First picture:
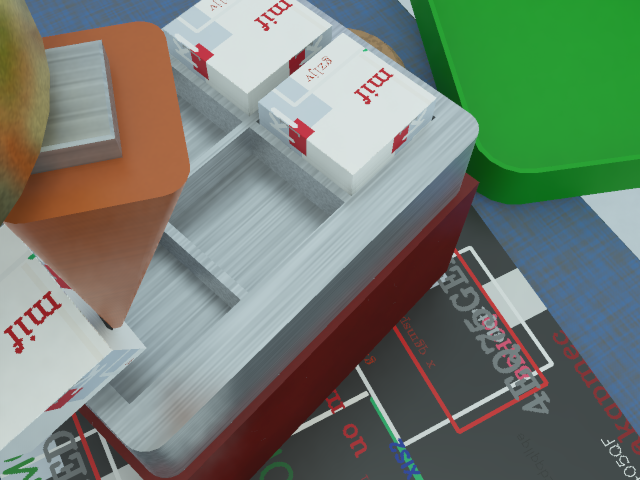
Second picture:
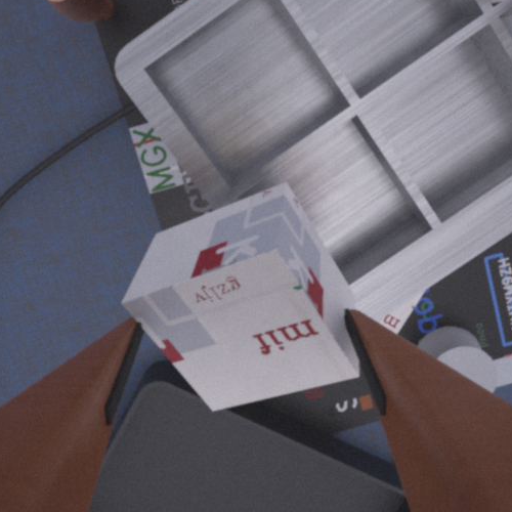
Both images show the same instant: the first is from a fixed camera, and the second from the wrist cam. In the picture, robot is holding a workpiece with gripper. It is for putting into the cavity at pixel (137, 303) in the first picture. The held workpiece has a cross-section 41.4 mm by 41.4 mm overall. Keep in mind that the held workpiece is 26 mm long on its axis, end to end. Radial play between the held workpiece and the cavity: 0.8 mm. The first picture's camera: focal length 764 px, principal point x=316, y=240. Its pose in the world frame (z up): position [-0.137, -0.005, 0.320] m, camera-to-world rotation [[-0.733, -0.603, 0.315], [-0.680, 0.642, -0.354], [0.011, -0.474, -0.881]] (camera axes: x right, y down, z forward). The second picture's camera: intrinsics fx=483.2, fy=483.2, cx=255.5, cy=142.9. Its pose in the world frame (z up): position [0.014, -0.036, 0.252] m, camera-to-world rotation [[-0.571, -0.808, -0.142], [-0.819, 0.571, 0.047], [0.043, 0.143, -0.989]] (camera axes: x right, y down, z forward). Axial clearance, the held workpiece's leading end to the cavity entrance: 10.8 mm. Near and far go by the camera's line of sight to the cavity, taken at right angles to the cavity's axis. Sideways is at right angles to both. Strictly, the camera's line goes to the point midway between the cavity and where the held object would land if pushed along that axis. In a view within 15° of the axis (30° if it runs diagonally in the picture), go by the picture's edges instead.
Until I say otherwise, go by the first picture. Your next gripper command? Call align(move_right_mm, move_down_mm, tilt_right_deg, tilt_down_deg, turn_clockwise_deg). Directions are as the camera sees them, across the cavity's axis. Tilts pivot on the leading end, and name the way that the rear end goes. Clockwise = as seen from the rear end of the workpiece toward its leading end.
align(22.0, -16.3, 6, -21, -6)
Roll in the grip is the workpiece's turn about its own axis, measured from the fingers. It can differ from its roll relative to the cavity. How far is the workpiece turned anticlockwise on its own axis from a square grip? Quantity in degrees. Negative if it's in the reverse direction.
29
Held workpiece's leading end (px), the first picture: x=42, y=341
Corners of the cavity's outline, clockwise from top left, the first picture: x=33, y=306, x=144, y=213, x=240, y=299, x=129, y=404
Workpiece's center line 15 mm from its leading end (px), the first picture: x=16, y=342
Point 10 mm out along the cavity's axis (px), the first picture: x=130, y=288
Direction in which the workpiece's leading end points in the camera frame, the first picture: [0.09, 0.12, 0.99]
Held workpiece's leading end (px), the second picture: x=255, y=264
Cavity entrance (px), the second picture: x=336, y=213
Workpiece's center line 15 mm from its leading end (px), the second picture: x=247, y=304
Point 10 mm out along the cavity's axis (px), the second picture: x=343, y=223
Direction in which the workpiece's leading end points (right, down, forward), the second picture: [0.13, -0.46, 0.88]
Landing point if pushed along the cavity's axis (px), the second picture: x=254, y=250
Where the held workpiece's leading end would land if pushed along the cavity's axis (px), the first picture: x=54, y=355
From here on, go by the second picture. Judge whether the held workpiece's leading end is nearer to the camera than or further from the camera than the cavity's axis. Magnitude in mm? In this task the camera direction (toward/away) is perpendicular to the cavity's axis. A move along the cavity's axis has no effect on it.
2 mm further
